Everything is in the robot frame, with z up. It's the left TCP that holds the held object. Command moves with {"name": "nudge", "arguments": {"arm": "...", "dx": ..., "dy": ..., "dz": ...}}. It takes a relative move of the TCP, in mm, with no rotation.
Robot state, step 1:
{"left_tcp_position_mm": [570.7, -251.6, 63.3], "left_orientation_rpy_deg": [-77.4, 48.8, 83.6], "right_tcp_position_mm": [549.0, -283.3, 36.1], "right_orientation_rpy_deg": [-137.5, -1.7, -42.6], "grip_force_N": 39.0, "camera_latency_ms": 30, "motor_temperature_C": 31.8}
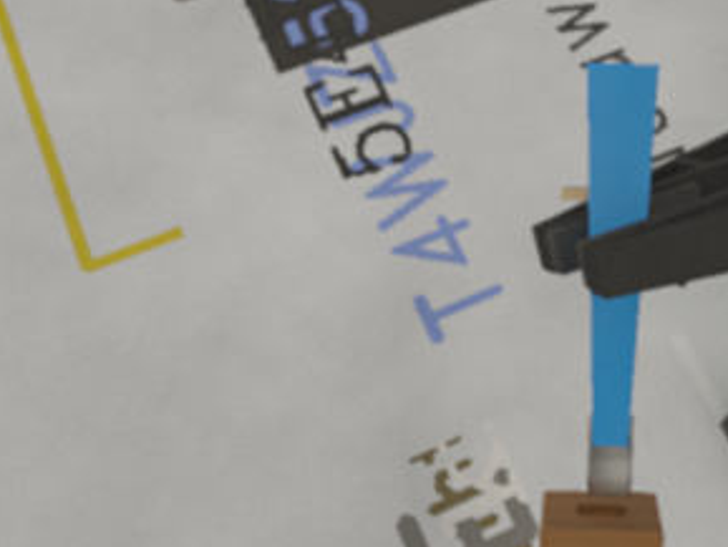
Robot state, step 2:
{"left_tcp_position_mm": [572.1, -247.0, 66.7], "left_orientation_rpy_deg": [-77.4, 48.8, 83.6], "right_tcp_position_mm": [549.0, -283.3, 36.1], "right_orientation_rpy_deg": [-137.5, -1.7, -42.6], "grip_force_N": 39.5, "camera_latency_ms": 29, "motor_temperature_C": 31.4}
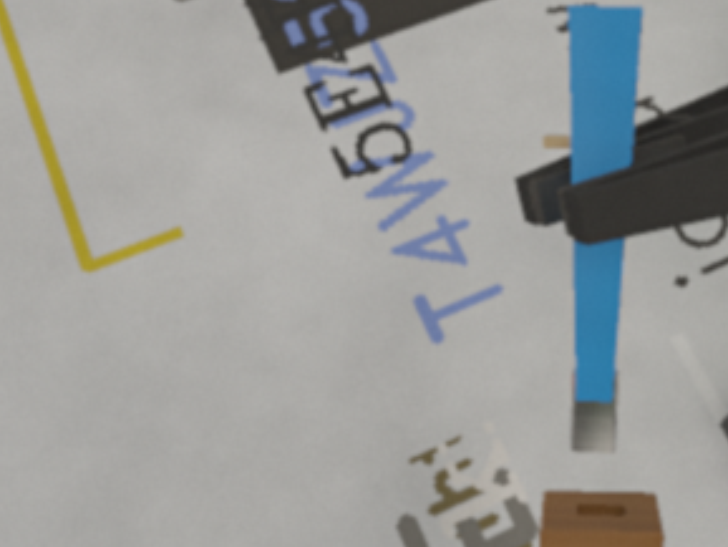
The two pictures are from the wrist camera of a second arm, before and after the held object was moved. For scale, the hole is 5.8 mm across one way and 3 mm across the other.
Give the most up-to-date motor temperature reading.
31.4 C

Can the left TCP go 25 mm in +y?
{"name": "nudge", "arguments": {"arm": "left", "dx": 0.0, "dy": 25.0, "dz": 0.0}}
